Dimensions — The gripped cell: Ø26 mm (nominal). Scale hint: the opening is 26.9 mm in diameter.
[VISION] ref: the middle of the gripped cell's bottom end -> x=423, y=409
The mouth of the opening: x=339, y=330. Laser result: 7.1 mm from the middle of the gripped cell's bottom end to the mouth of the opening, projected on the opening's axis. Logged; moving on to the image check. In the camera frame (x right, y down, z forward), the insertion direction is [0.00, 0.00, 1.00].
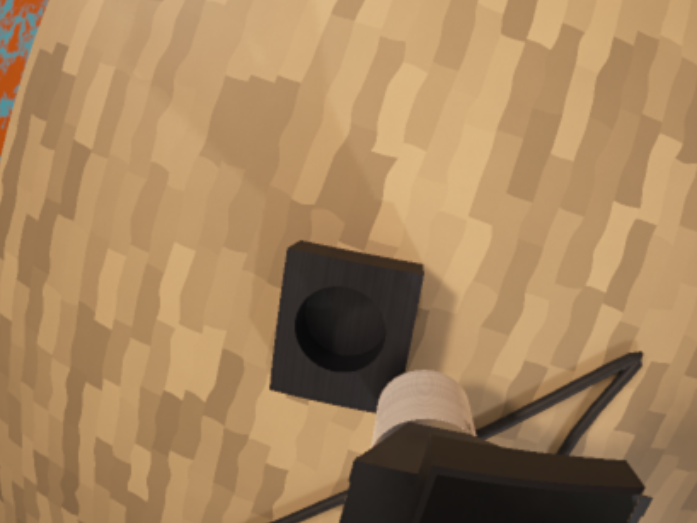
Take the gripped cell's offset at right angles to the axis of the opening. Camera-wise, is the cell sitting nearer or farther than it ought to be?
farther
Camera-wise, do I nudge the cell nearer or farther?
nearer
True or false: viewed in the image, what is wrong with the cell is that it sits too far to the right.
True
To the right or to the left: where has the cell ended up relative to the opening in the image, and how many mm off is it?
To the right, 28 mm
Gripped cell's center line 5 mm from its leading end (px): x=423, y=417
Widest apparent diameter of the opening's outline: 92 px
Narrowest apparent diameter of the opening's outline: 84 px
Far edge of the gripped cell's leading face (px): x=415, y=446
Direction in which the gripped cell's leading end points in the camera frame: [0.00, 0.01, 1.00]
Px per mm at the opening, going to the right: 3.4
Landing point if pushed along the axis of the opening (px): x=423, y=399
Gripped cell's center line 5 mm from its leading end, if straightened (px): x=423, y=418
